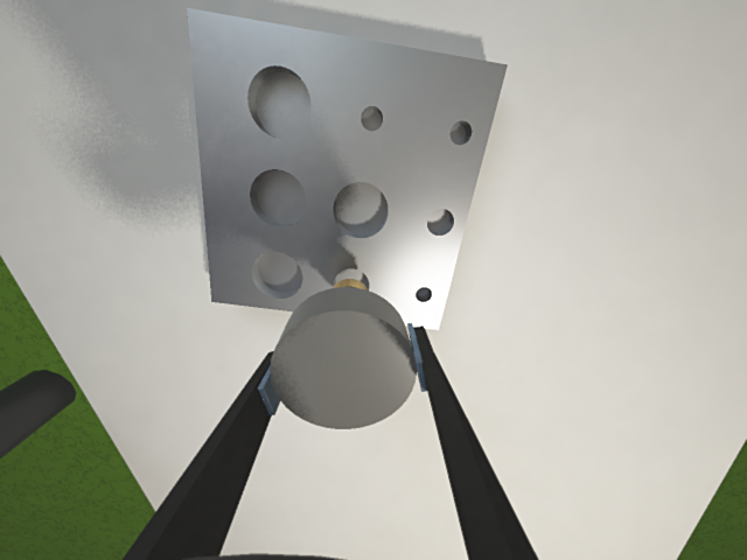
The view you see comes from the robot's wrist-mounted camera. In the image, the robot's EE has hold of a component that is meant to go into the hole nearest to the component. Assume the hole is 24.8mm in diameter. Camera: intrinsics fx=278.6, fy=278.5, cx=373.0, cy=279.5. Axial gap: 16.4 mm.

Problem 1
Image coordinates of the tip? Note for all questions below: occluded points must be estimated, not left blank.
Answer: (350, 295)
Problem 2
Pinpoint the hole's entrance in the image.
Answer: (351, 285)
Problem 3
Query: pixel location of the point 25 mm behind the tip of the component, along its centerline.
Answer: (348, 314)
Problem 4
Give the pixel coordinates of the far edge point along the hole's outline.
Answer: (348, 301)
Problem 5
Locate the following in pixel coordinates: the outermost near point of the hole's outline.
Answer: (354, 269)
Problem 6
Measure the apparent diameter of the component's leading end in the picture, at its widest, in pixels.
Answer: 36
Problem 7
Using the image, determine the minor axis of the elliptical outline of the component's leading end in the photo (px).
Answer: 33
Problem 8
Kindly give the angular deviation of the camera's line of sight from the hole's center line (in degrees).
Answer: 23
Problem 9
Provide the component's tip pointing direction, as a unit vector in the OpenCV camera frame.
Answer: [-0.05, -0.36, 0.93]
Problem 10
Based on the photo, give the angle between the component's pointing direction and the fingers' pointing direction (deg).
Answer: 3
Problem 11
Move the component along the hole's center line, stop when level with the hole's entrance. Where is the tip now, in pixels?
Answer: (351, 285)
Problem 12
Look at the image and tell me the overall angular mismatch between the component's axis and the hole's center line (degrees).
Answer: 3
